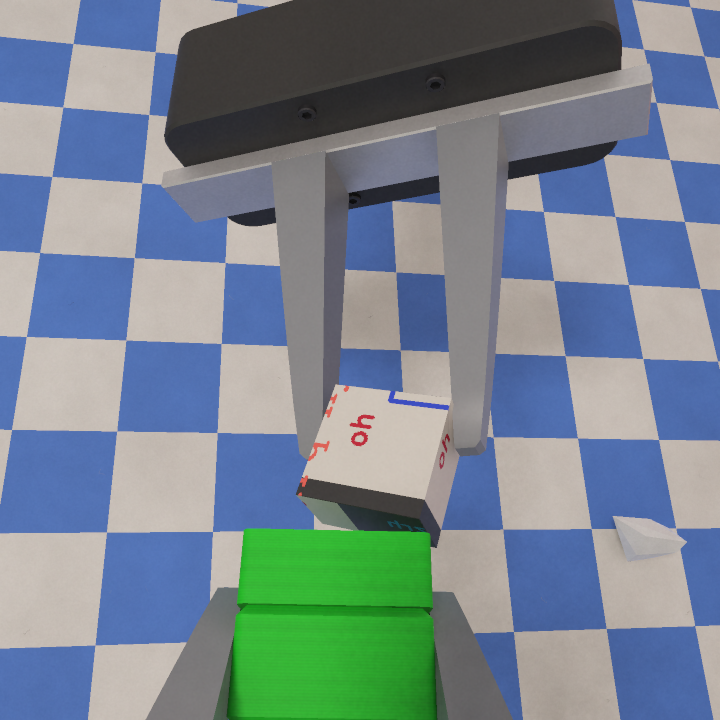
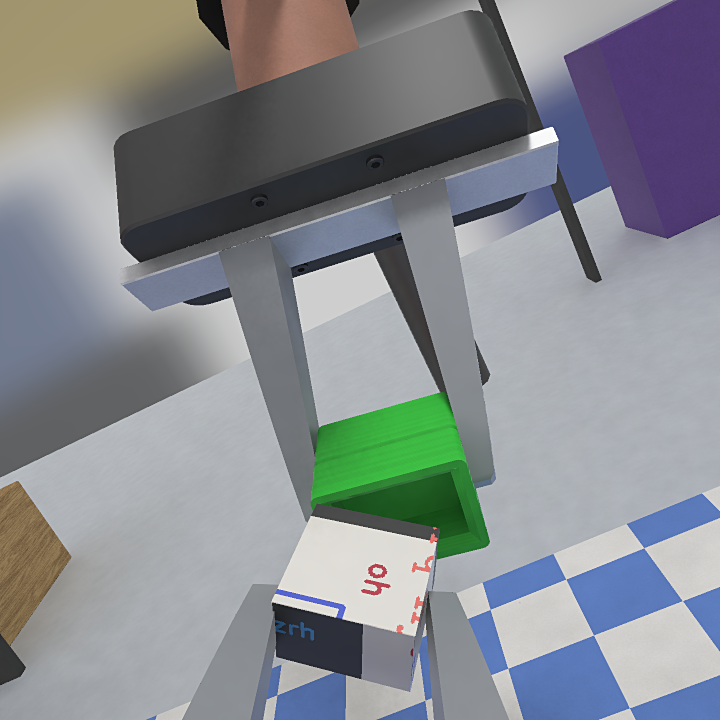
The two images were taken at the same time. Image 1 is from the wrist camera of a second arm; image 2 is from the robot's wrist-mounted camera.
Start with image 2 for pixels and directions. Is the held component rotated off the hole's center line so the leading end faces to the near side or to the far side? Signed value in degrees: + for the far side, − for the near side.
-5
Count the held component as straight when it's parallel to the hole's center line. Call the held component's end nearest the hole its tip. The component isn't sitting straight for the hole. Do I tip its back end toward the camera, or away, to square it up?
Toward
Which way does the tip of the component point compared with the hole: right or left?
Right
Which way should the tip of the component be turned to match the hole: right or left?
Left
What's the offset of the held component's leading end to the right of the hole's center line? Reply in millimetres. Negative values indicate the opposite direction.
-6.1
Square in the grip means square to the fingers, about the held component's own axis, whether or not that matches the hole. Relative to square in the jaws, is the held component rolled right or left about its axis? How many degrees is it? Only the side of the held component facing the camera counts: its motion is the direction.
Left, 1 degree
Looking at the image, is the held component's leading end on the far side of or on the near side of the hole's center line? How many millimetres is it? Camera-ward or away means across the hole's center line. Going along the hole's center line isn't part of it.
Far side, 1.1 mm
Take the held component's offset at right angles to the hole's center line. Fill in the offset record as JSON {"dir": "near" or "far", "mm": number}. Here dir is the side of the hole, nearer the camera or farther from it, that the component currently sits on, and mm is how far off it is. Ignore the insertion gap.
{"dir": "far", "mm": 1.1}
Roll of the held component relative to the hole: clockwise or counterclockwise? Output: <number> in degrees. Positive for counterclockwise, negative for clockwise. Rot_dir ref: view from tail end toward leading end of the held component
-20
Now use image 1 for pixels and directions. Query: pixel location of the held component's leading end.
[366, 521]
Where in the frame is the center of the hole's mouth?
[337, 545]
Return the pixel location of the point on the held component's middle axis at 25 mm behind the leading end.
[397, 419]
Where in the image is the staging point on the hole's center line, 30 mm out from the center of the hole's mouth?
[340, 414]
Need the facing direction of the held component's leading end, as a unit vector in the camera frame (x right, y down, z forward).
[-0.30, 0.83, -0.48]
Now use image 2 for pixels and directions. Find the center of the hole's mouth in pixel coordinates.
[401, 523]
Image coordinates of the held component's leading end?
[375, 542]
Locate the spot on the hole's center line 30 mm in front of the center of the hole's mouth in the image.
[410, 623]
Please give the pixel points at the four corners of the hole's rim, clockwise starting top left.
[330, 508], [451, 476], [471, 537], [354, 566]
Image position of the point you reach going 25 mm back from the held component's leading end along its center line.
[345, 635]
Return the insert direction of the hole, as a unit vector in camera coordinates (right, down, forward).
[0.01, -0.42, 0.91]
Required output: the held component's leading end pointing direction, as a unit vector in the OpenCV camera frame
[0.27, -0.50, 0.82]
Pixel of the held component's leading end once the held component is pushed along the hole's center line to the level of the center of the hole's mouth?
[375, 528]
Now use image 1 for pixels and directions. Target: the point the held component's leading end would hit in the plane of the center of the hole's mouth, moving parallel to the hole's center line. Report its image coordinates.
[366, 545]
